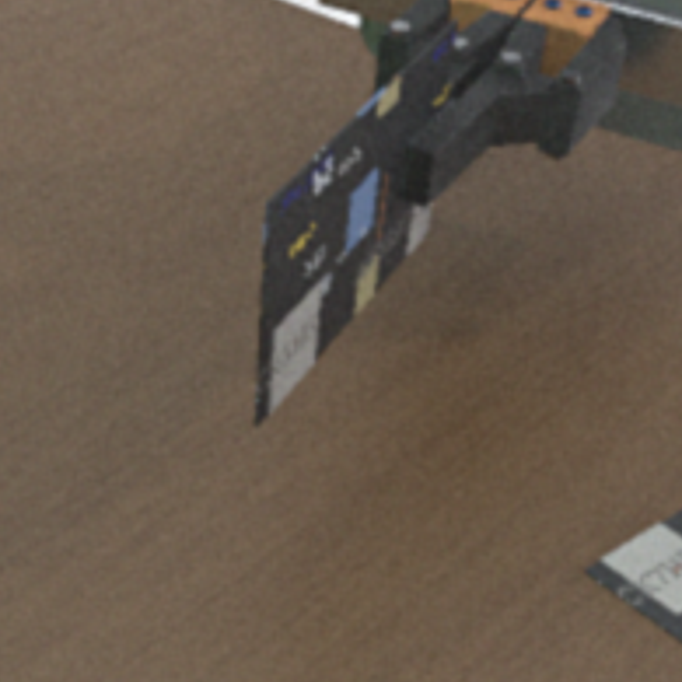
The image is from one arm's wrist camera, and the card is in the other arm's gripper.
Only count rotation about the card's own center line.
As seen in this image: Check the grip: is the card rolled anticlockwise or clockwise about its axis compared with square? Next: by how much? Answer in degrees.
0 deg
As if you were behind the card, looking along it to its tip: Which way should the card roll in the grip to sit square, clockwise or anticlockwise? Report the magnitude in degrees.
0 deg
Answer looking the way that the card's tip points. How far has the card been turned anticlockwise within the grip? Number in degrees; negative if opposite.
0
